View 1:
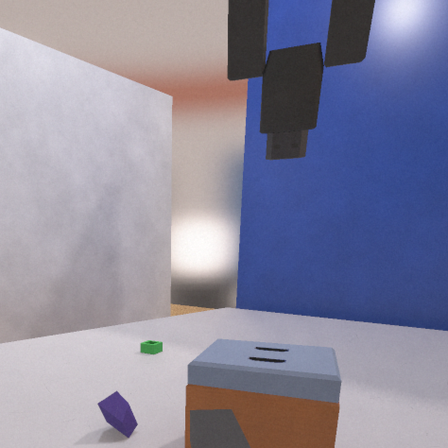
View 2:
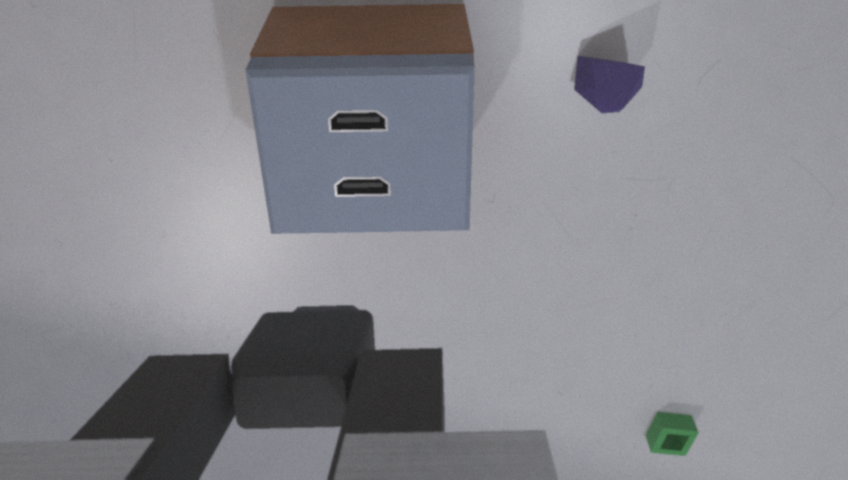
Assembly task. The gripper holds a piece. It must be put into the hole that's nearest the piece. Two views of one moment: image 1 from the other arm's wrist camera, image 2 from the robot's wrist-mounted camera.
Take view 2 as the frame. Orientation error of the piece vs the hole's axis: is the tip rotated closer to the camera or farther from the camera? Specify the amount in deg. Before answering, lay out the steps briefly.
Tip at (326, 316)
30 mm back along its center line: (293, 394)
If it were straight, that would be at (307, 454)
The difference has a component of 47.4 px closer to the camera
At about 4.73 px/mm, that's 47.4 / 4.73 = 10.0 mm
Its tail end leans asin(10.0 / 30) = 19° that way, so its tip points farther from the camera
Final answer: Farther, 19 deg
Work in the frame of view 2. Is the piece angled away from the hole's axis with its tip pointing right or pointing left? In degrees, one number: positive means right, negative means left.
6
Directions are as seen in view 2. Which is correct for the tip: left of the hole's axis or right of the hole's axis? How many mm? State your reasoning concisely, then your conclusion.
Tip at (326, 316), hole at (357, 121)
Gap along the axis ≈ 78.5 mm
Pushed straight in, it lands at (353, 121)
Its miss has a component of 4.3 px left
Scale that way ≈ 3.79 px/mm
Offset = 4.3 / 3.79 = 1.1 mm
Final answer: Left, 1.1 mm
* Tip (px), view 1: (285, 158)
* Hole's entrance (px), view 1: (266, 360)
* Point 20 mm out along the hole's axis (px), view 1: (270, 313)
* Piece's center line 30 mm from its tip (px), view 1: (294, 56)
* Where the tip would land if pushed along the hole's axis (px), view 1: (269, 360)
